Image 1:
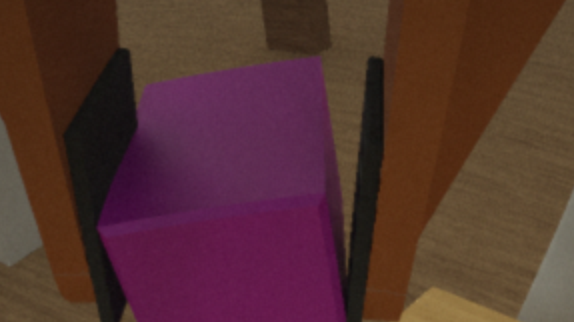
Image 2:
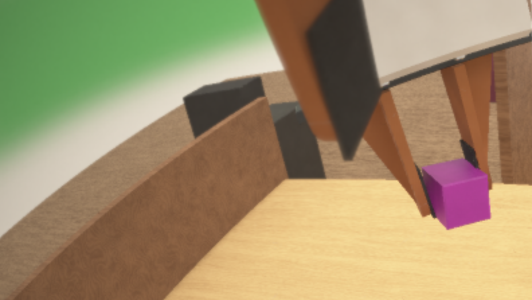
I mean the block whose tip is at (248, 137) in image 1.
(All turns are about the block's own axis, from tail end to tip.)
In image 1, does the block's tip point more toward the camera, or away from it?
away

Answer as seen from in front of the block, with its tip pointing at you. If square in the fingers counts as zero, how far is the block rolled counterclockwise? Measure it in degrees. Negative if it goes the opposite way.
-10.8

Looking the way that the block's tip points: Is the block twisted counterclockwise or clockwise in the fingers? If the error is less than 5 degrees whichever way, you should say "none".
counterclockwise
